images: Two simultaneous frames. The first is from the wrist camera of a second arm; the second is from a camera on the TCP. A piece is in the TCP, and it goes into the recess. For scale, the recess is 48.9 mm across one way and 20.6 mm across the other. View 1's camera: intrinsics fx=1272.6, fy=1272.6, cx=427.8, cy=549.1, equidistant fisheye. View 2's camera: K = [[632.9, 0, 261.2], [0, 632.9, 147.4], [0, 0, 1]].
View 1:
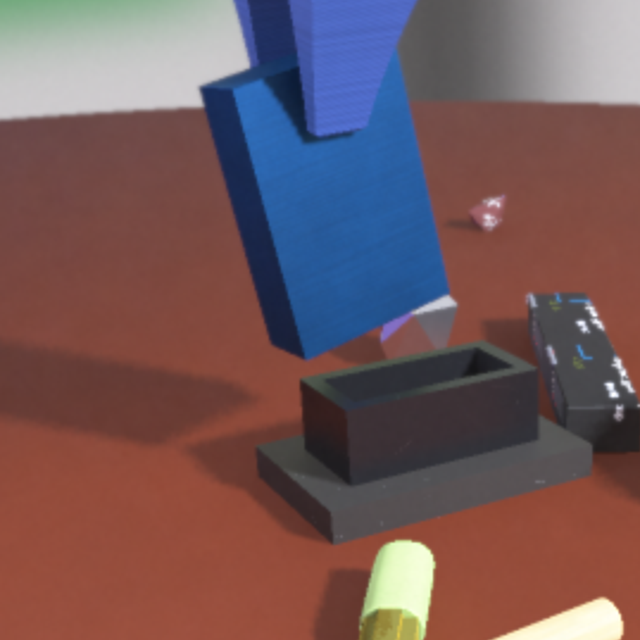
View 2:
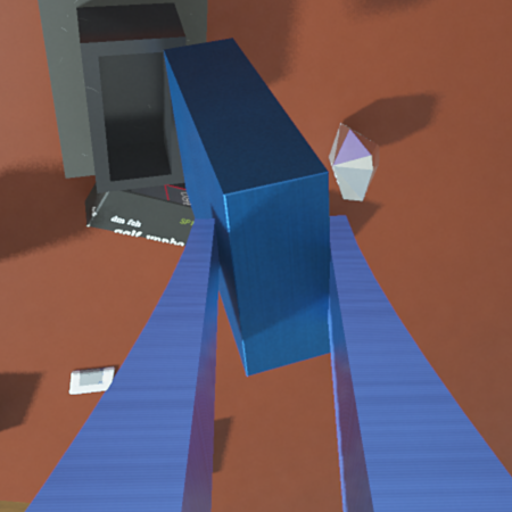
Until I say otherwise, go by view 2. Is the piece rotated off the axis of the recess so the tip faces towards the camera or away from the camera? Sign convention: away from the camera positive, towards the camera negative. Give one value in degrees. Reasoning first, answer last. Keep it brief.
Tip at (208, 118)
50 mm back along its center line: (251, 211)
If it were straight, that would be at (249, 242)
The difference has a component of 26.1 px towards the camera
At about 2.73 px/mm, that's 26.1 / 2.73 = 9.6 mm
Its tail end leans asin(9.6 / 50) = 11° that way, so its tip points away from the camera
Answer: 11
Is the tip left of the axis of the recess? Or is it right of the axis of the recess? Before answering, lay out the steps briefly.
Tip at (208, 118), recess at (138, 120)
Gap along the axis ≈ 11.6 mm
Pushed straight in, it lands at (200, 96)
Its miss has a component of 66.8 px right
Scale that way ≈ 3.21 px/mm
Offset = 66.8 / 3.21 = 20.8 mm
Answer: right
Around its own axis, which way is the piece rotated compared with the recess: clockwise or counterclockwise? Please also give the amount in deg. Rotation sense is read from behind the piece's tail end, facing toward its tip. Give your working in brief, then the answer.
Across its tip, its midline runs from (175, 125) to (240, 112)
Matched to the recess, that would run from (175, 122) to (240, 115)
So it's rolled about 6° counterclockwise
Answer: 6° counterclockwise
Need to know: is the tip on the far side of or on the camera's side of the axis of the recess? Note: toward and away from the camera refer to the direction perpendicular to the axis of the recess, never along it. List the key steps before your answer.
View 2: tip at (208, 118), recess at (138, 120)
View 1: tip at (361, 319), recess at (419, 372)
Let g be the gap along the axis, d the offset away from view 2's camera, and s the offset to the right in view 2
s ≈ 20.8 mm
In view 2 it looks 3.2 mm out along the axis: 0.62 g + 0.79 d - 0.07 s = 3.2
In view 1 it looks 15.6 mm out along the axis: 0.94 g + 0.21 d + 0.26 s = 15.6
Solving: g = 11.6 mm, d = -3.2 mm
Answer: camera's side
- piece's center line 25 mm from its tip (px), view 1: (340, 236)
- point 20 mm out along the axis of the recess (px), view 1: (416, 302)
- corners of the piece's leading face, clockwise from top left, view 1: (271, 345), (410, 281), (450, 294), (306, 361)
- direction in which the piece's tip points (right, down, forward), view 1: [0.20, 0.82, 0.53]
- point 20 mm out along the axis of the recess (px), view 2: (146, 162)
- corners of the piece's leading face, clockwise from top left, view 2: (163, 49), (232, 37), (247, 178), (186, 191)
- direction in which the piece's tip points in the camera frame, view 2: [-0.27, -0.47, 0.84]
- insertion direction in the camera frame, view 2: [-0.26, -0.64, 0.73]
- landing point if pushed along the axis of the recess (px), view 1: (363, 358)
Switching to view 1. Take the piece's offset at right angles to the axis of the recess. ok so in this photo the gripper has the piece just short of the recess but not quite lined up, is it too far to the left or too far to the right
too far to the left
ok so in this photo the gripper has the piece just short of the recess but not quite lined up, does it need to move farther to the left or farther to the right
farther to the right
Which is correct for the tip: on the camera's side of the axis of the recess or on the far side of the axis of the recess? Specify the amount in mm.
14.5 mm to the far side
